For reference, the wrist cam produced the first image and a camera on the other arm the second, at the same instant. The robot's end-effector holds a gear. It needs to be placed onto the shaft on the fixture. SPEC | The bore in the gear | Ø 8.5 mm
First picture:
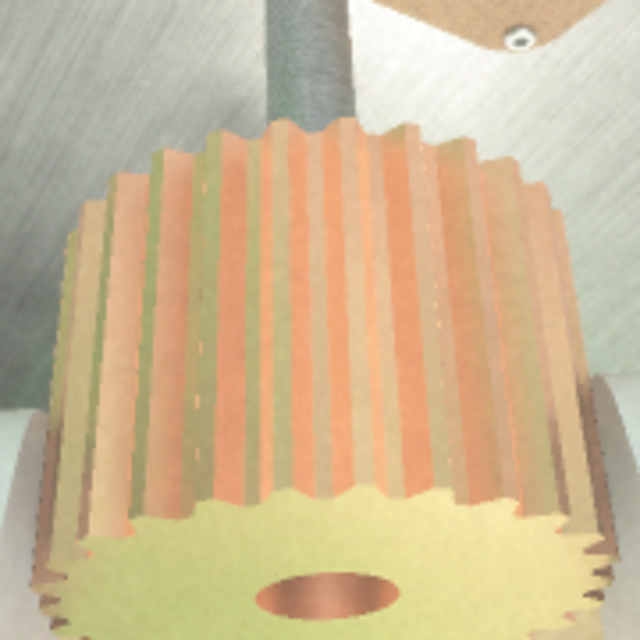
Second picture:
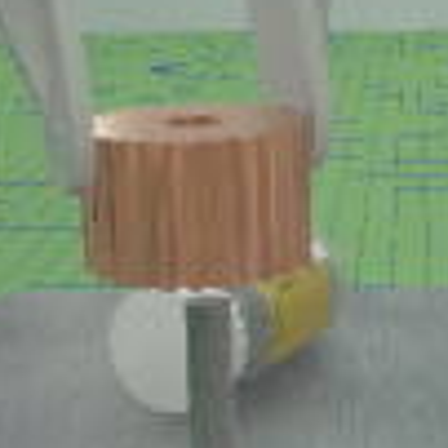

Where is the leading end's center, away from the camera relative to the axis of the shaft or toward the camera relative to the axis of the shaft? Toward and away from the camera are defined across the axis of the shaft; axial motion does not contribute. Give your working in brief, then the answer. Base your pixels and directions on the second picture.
The second picture: leading end at (199, 259), shaft at (207, 300)
The first picture: leading end at (317, 254), shaft at (315, 207)
Let g be the gap along the axis, d the offset away from the second picture's camera, and s the offset to the right in the second picture
s ≈ -1.1 mm
In the second picture it looks 6.1 mm out along the axis: 0.96 g + 0.28 d = 6.1
In the first picture it looks 3.0 mm out along the axis: 0.87 g - 0.47 d + 0.16 s = 3.0
Solving: g = 5.4 mm, d = 3.2 mm
So: away
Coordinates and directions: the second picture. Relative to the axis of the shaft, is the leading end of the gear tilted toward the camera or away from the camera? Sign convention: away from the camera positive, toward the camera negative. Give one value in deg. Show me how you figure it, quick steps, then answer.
If it were straight, the gear would be seen about 75° from end-on
It's seen about 75° from end-on
Its tail end leans 75 - 75 = 0°
So: 0
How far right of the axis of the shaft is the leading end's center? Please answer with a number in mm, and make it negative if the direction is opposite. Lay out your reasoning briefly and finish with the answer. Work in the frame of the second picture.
Leading end at (199, 259), shaft at (207, 300)
Gap along the axis ≈ 5.4 mm
Pushed straight on, it lands at (200, 294)
Its miss has a component of 7.3 px left
Scale that way ≈ 6.67 px/mm
Offset = 7.3 / 6.67 = 1.1 mm
So: -1.1
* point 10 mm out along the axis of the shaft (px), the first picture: (321, 341)
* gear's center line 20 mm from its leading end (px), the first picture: (327, 573)
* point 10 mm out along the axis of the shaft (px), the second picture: (206, 235)
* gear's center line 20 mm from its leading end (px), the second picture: (193, 129)
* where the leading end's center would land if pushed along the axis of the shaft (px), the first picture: (314, 183)
